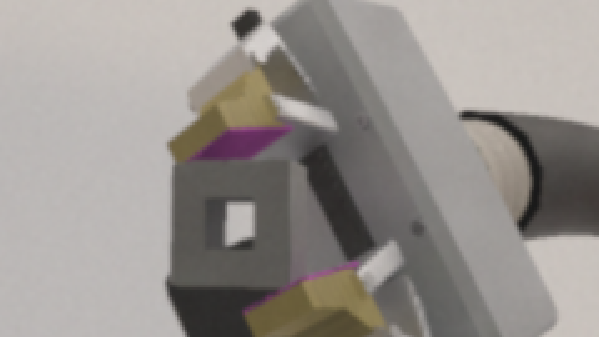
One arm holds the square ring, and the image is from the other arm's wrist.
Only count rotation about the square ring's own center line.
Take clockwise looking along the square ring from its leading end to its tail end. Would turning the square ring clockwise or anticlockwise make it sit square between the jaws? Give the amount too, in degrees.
27 deg anticlockwise
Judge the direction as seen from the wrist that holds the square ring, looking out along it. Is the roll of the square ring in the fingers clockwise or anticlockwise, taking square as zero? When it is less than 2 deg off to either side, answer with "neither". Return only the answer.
anticlockwise
